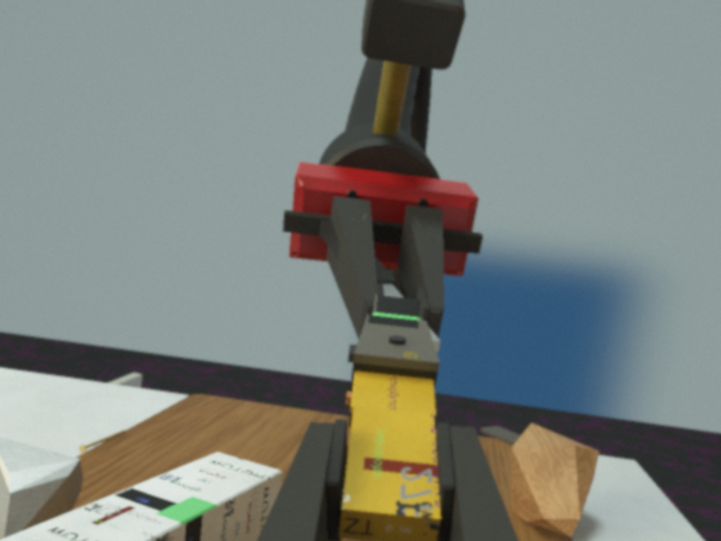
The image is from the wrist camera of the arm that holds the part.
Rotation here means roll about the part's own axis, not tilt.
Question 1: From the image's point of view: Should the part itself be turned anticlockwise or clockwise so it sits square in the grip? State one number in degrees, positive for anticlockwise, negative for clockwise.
6
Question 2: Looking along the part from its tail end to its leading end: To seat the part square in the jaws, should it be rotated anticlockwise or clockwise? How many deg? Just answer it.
anticlockwise, 6 deg
